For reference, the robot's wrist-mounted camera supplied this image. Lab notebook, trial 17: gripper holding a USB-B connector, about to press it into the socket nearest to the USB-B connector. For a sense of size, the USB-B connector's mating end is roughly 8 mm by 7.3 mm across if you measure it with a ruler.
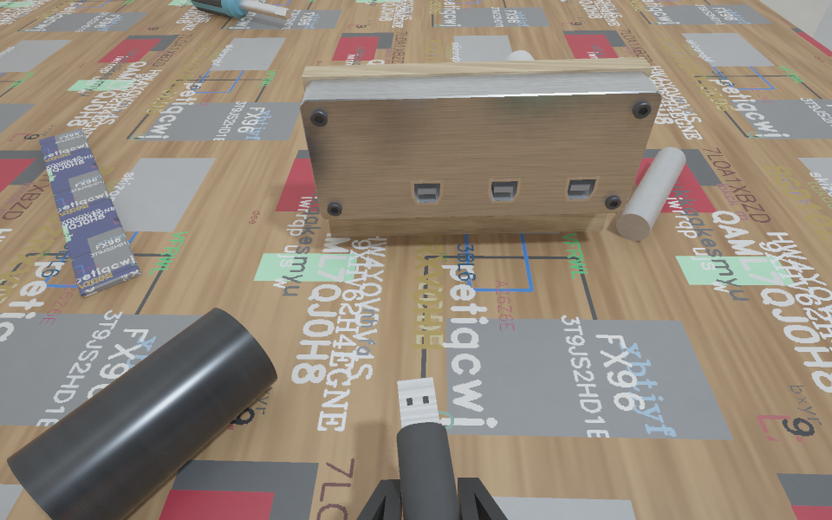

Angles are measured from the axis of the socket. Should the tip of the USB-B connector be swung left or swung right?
It should be swung right.
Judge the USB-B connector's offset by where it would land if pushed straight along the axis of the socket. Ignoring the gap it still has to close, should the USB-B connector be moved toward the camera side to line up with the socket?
No
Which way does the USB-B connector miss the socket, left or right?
left
